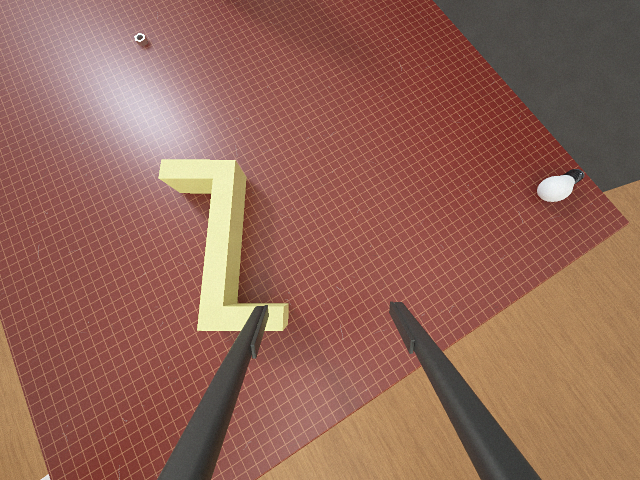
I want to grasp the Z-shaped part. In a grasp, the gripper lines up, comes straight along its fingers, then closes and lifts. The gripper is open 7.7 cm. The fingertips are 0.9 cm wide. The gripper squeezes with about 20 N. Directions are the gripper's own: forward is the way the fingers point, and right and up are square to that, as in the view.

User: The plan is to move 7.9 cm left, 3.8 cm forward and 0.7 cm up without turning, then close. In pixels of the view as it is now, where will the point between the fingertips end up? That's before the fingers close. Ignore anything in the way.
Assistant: [225, 274]

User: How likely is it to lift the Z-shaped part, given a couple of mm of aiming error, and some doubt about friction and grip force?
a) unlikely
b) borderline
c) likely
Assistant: c

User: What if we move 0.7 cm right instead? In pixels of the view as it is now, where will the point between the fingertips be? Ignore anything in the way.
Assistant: [339, 308]

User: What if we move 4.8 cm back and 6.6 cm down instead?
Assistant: [335, 469]

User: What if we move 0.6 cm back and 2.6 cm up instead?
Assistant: [329, 276]
